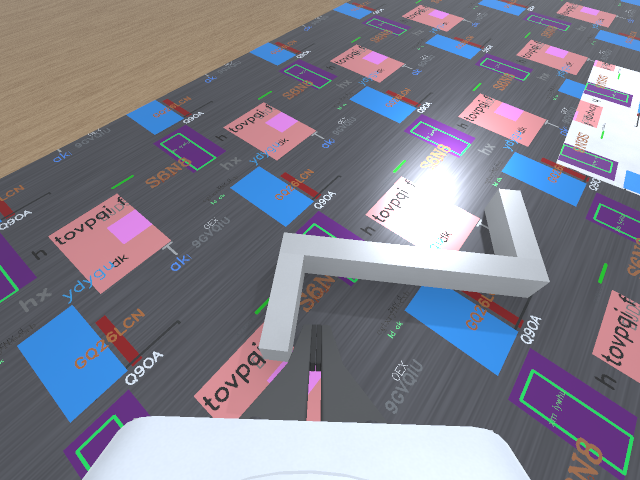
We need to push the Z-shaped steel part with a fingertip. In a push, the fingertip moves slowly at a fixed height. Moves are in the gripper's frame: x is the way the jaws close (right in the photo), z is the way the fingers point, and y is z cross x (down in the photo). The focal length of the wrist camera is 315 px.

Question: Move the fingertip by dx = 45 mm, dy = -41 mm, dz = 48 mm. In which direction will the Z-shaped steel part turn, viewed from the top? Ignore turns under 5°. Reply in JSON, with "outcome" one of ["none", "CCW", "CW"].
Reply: {"outcome": "CW"}

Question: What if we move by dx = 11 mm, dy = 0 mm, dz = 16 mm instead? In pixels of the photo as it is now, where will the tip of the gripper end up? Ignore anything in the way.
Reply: [335, 314]

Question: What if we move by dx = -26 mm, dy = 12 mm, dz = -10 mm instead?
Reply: [265, 357]

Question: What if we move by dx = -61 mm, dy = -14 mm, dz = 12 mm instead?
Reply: [206, 290]

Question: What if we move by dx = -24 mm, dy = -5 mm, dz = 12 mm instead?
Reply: [274, 306]

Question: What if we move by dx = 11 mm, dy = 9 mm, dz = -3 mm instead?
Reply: [336, 347]
